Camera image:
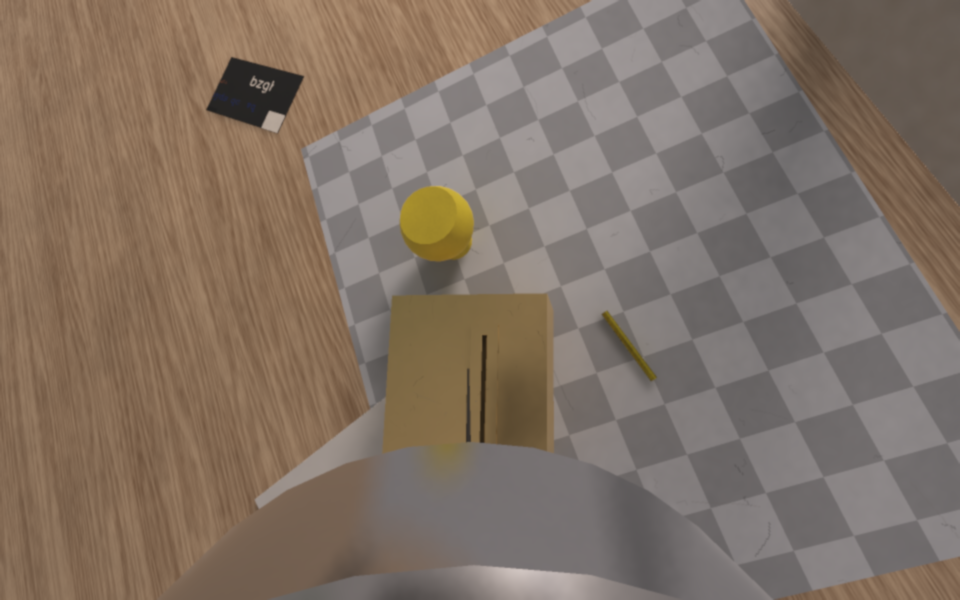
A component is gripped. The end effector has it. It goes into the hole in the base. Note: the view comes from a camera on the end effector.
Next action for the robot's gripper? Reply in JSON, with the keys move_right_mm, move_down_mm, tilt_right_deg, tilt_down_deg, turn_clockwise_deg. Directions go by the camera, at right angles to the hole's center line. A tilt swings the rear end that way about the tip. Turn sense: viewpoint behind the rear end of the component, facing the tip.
{"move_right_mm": 0.7, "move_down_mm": -14.8, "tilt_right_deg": -15, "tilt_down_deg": -9, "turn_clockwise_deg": 0}
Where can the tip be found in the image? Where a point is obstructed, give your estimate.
(467, 434)
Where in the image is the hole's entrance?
(482, 392)
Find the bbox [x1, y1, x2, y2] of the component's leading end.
[464, 371, 469, 497]
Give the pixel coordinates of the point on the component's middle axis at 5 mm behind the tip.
(467, 438)
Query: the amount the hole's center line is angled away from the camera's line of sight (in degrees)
14°
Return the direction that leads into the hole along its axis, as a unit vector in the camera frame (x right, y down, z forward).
[0.23, 0.15, 0.96]
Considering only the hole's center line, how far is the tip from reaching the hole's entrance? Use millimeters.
Unclear when looking along the axis: roughly 10 to 30 mm. A side view would help.
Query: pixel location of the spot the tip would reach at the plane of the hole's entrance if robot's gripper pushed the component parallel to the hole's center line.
(481, 424)
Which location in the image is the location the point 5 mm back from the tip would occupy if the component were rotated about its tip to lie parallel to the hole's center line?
(463, 436)
